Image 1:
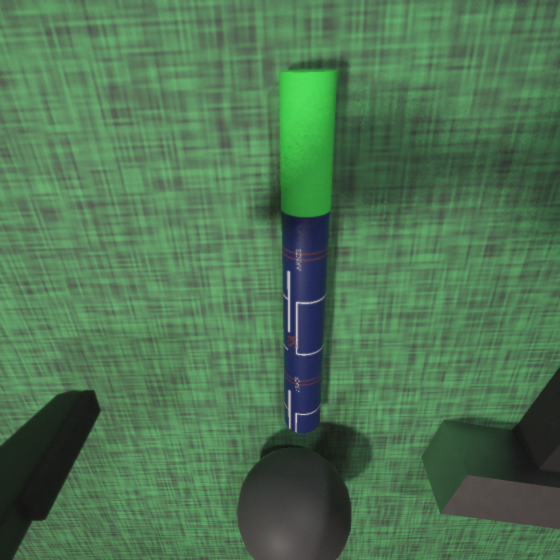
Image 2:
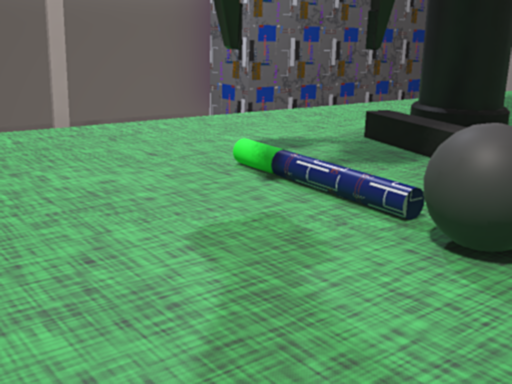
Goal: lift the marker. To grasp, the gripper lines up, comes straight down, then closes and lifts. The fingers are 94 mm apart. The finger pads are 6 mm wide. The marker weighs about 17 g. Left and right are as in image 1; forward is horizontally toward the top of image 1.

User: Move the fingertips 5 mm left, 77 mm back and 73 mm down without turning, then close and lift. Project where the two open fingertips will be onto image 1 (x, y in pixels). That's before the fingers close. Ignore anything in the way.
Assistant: [190, 398] and [395, 401]

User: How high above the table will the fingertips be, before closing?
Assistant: 3 mm

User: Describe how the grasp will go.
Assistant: It's held firmly, and lifts cleanly.

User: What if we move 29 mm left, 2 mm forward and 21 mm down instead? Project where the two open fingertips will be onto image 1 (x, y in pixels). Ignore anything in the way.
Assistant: [14, 329] and [395, 334]

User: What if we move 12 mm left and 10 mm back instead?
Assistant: [54, 430] and [491, 437]

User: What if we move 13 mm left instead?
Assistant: [36, 398] and [499, 405]
